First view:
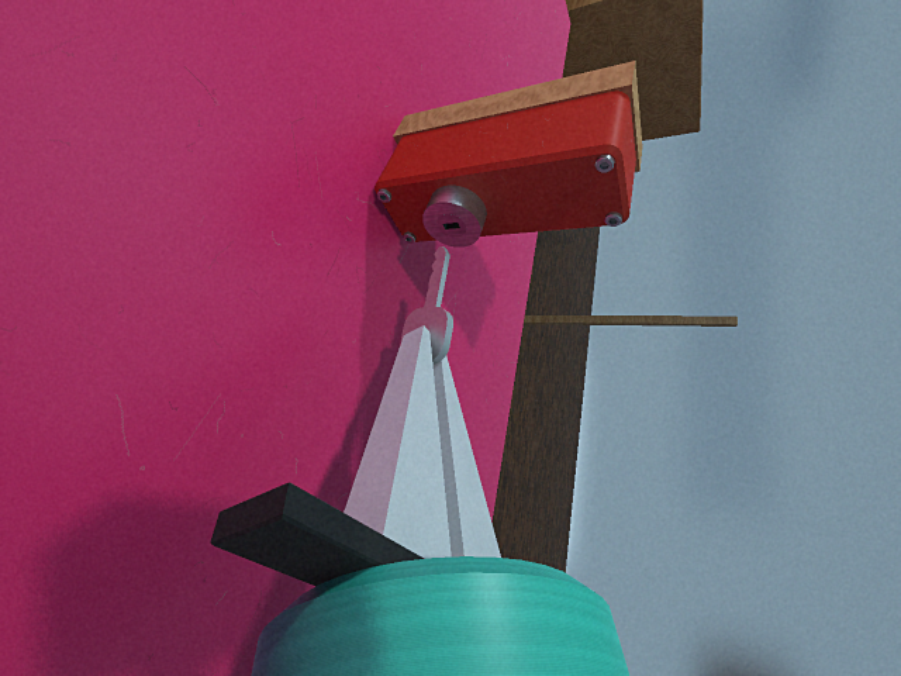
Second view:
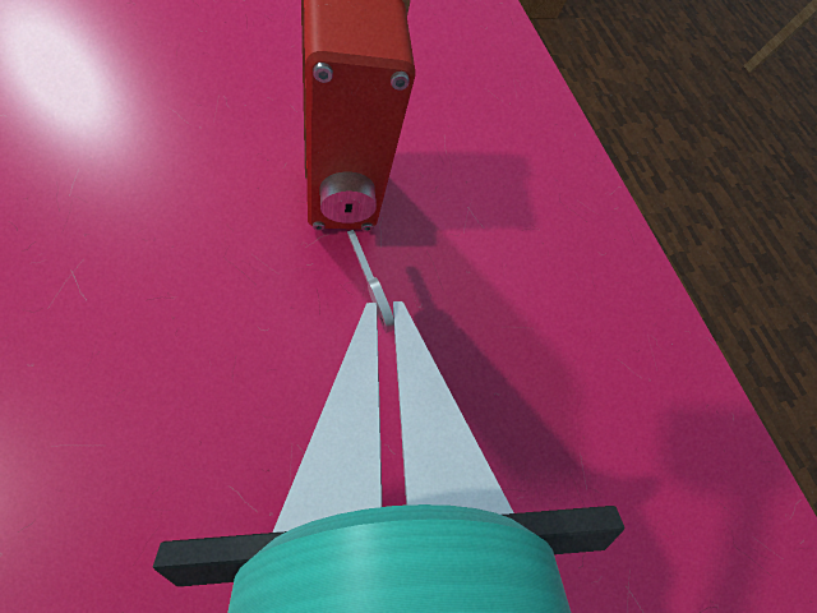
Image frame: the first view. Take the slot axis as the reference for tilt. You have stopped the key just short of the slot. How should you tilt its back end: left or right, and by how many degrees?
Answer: Left, 10°
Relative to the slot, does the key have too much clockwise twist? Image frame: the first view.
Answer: No.
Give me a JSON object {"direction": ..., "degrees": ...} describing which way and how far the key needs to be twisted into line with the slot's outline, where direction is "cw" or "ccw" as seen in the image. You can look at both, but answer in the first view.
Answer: {"direction": "cw", "degrees": 10}
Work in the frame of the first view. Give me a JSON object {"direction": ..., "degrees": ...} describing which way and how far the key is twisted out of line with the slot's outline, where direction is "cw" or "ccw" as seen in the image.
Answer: {"direction": "ccw", "degrees": 10}
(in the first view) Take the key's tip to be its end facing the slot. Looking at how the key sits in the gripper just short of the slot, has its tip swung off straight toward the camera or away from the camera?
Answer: Its tip has swung 14° toward the camera.
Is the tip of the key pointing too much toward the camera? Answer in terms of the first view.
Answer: Yes
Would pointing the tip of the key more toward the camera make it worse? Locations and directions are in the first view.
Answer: Yes
